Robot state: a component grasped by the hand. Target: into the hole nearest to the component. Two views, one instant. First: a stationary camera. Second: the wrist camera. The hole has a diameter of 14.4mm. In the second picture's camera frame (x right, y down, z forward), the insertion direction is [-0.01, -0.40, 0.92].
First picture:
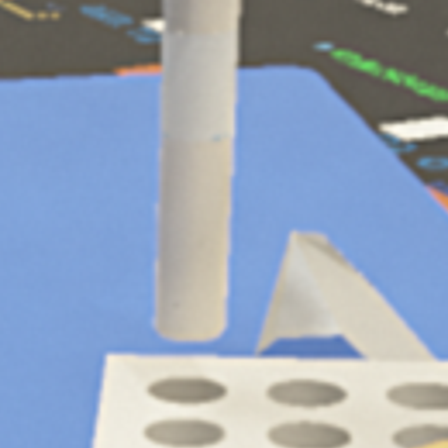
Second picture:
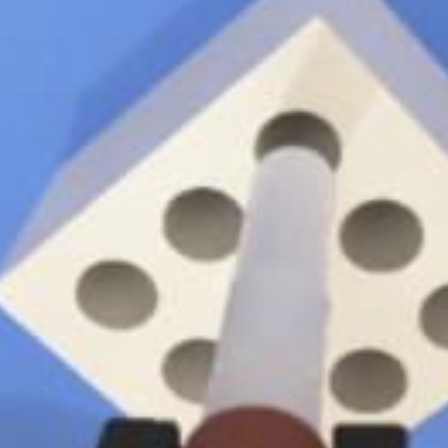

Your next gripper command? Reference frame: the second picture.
It's lined up and straight, so guide it straight in.
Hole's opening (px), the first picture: (187, 390)
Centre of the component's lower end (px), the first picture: (189, 331)
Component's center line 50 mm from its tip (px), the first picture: (199, 55)
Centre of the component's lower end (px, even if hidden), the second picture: (294, 181)
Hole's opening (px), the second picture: (298, 151)
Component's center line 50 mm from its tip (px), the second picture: (268, 372)
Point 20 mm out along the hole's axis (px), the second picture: (290, 206)
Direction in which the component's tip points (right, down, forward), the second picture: [-0.01, -0.40, 0.92]
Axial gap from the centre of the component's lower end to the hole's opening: 11 mm
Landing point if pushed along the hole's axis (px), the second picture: (298, 151)
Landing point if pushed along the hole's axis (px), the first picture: (187, 390)
